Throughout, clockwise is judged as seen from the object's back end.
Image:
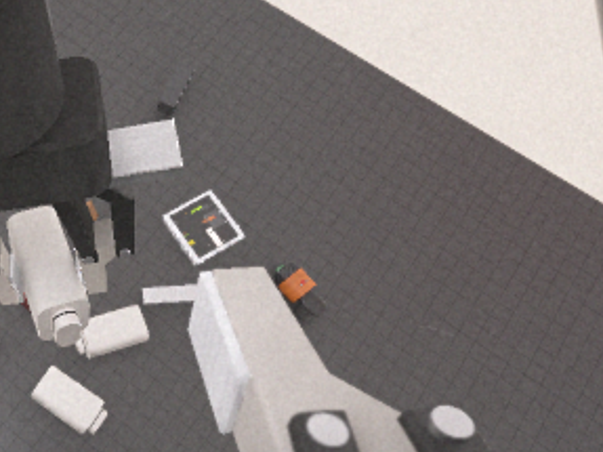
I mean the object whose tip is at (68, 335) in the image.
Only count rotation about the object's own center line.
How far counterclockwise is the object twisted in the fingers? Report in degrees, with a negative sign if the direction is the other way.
10.2

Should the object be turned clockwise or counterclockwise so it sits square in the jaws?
Clockwise
